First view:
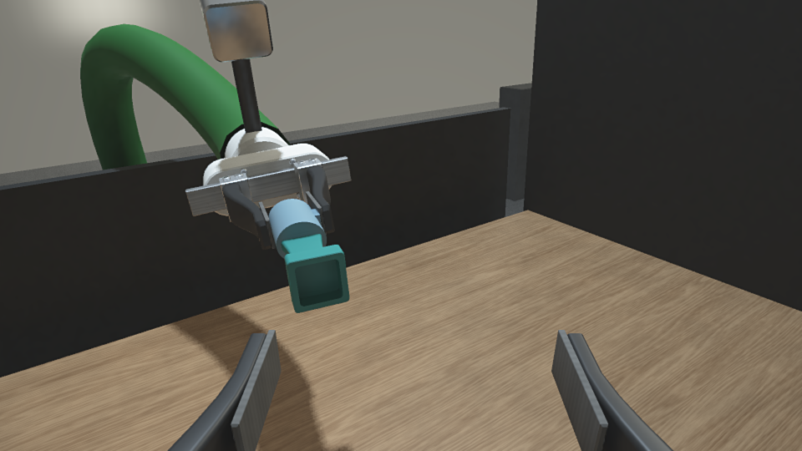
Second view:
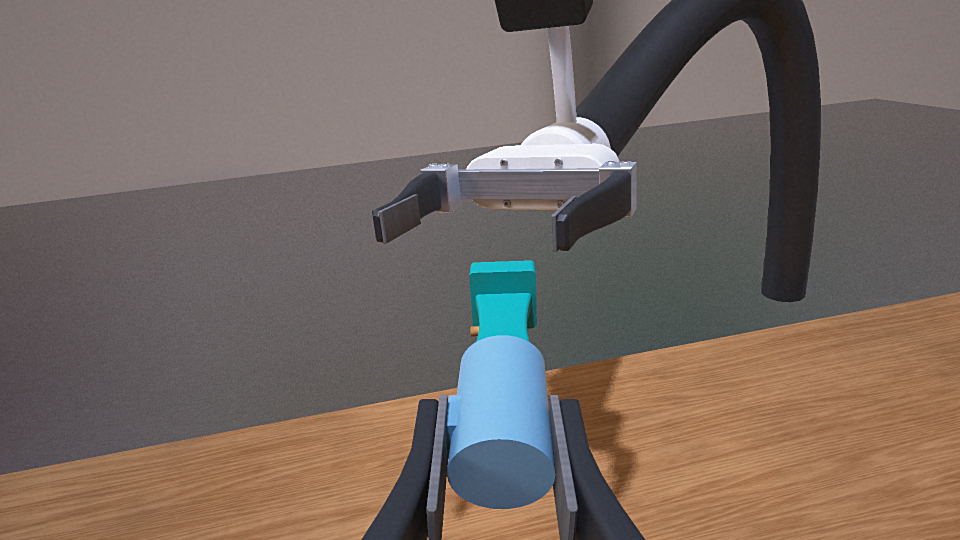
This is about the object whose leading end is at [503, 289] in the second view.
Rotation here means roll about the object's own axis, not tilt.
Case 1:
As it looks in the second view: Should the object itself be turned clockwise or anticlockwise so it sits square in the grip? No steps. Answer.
clockwise

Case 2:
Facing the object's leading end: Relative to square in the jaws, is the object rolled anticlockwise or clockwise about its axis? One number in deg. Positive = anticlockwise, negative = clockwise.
-3

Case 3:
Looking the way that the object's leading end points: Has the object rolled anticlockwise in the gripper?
yes
